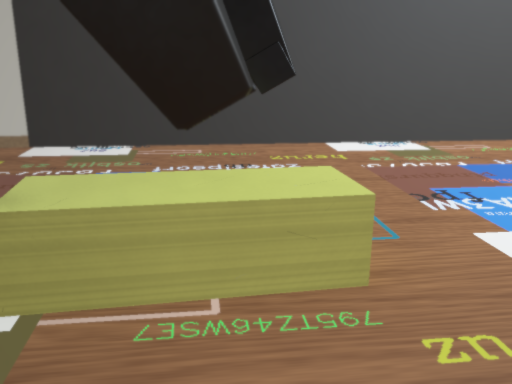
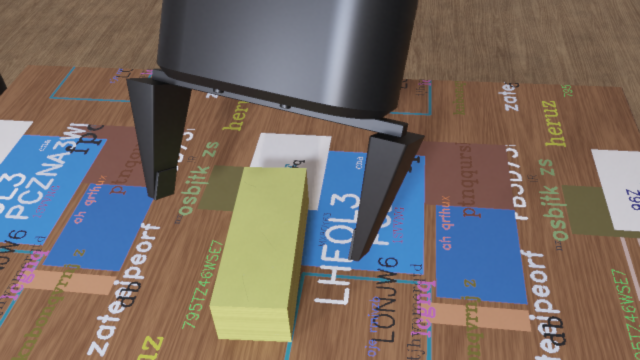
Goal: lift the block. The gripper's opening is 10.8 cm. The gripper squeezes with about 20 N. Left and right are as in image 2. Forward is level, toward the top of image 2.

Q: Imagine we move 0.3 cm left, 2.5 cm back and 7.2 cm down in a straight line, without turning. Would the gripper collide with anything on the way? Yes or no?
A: Yes
